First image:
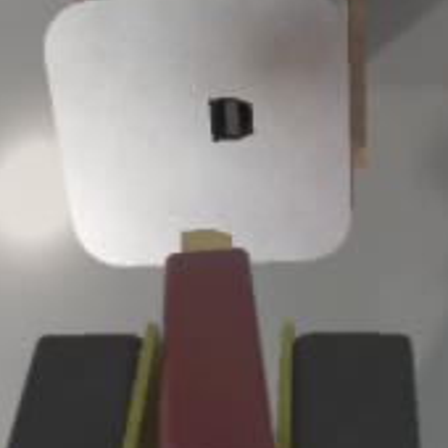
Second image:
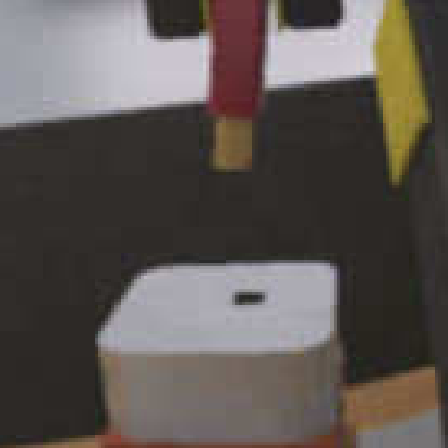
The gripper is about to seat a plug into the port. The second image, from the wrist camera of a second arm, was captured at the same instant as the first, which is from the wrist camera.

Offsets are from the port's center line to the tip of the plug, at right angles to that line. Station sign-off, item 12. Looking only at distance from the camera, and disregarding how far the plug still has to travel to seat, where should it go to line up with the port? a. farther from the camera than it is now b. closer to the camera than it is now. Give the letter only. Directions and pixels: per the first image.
b
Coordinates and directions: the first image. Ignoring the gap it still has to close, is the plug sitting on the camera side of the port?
No
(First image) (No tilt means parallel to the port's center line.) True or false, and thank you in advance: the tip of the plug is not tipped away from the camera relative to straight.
False
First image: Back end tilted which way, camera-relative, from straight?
Toward the camera.
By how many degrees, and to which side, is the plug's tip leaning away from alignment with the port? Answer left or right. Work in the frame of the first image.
8 degrees, left
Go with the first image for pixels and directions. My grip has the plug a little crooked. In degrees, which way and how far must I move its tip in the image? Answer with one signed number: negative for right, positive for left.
-8°
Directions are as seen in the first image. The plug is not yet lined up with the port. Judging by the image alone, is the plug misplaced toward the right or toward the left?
Toward the right
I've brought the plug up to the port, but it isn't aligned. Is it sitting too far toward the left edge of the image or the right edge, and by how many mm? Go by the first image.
The right edge, 2.5 mm
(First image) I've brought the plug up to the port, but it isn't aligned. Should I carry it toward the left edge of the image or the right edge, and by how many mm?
The left edge, 2.5 mm
